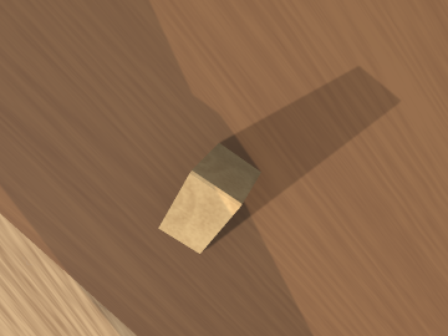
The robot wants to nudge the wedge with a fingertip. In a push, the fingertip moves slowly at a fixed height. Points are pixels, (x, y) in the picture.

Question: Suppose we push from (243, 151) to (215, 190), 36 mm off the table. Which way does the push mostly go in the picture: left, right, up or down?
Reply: down

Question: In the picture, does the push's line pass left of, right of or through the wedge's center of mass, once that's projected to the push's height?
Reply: Through it

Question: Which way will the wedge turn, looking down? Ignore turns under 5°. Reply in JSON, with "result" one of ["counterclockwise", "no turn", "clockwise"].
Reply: {"result": "no turn"}
